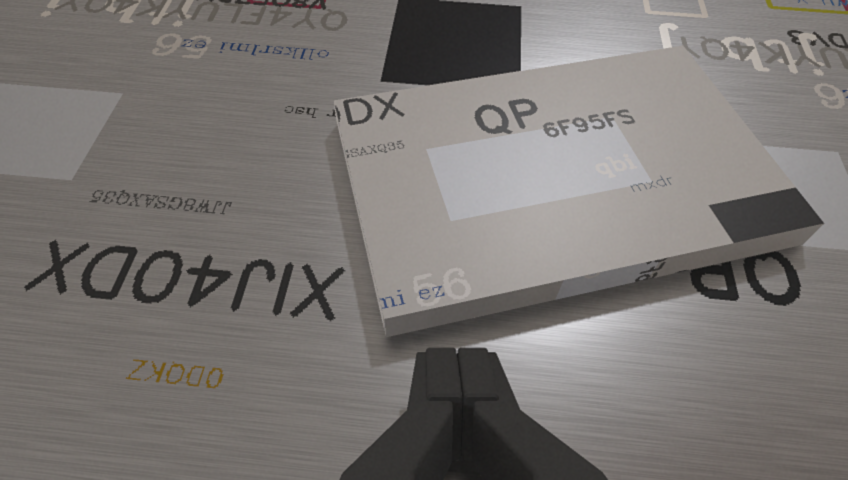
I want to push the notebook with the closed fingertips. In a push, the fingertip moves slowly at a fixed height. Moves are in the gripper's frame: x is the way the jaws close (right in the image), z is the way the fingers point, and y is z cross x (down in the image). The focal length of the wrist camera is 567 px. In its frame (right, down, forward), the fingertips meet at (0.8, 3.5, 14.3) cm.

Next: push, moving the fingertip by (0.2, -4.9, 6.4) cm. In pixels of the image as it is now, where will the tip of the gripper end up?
(452, 143)

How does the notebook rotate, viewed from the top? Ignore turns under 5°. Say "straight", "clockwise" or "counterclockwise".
clockwise
